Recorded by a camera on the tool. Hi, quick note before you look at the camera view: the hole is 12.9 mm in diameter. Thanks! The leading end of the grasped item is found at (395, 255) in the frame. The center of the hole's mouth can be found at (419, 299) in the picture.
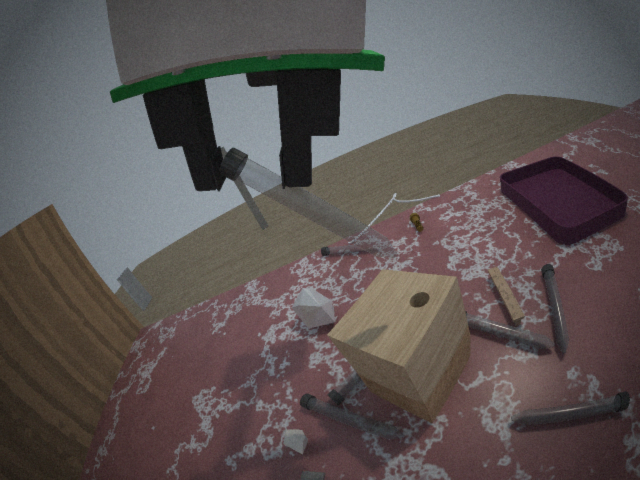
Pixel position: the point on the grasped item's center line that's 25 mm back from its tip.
(357, 233)
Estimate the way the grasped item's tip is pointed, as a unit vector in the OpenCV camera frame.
[0.86, 0.47, 0.20]
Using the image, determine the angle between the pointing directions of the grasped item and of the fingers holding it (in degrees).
62°
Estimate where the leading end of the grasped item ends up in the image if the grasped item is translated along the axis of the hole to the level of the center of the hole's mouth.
(416, 303)
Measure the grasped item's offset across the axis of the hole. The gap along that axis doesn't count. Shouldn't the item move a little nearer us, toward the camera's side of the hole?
No
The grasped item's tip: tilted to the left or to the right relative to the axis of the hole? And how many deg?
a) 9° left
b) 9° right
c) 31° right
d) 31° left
c
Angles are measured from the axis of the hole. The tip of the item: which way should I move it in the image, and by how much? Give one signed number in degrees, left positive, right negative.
31°
